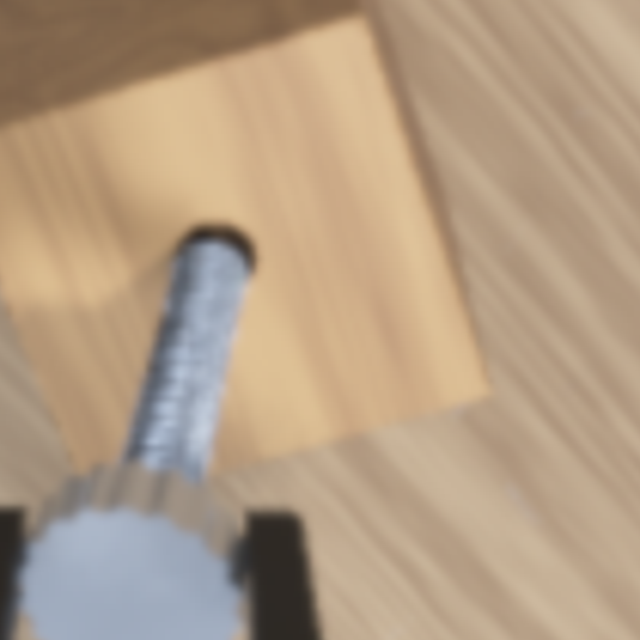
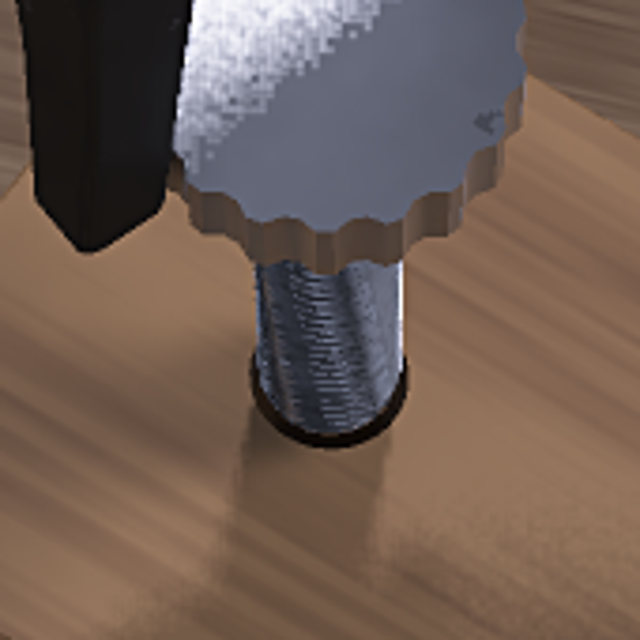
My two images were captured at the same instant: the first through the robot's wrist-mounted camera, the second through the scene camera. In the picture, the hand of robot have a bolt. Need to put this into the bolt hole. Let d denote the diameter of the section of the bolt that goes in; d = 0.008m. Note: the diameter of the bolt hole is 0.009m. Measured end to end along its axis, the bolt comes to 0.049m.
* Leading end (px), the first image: (211,272)
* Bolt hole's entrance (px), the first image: (215,258)
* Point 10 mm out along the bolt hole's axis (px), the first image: (216,307)
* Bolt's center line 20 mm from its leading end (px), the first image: (182,388)
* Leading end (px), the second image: (329,369)
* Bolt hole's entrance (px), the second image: (329,376)
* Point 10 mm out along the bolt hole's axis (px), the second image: (341,293)
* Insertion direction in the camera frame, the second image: [-0.08, 0.58, 0.81]
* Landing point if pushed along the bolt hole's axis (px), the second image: (327,386)
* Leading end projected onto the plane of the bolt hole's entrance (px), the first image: (211,262)
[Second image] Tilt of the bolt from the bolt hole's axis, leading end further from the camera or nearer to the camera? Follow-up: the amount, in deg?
9° further
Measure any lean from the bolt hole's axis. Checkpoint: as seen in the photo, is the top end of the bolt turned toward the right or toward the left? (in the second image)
left
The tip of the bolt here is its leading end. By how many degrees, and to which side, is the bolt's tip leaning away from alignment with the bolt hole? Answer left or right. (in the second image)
3 degrees, right
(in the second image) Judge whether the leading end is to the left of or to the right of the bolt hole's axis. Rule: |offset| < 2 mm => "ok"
ok
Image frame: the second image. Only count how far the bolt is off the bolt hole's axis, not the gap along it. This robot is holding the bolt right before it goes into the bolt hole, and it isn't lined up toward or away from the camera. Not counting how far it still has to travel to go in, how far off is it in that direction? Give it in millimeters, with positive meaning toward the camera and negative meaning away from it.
+1 mm
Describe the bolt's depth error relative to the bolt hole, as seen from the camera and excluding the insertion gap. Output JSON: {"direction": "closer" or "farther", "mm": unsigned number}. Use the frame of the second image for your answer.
{"direction": "closer", "mm": 1}
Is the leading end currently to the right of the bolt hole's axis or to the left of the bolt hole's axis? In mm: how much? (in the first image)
0 mm
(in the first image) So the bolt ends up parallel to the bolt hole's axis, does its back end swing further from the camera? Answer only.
No
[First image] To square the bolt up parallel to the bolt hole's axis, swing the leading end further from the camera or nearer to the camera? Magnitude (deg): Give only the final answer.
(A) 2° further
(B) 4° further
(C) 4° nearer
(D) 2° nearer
B
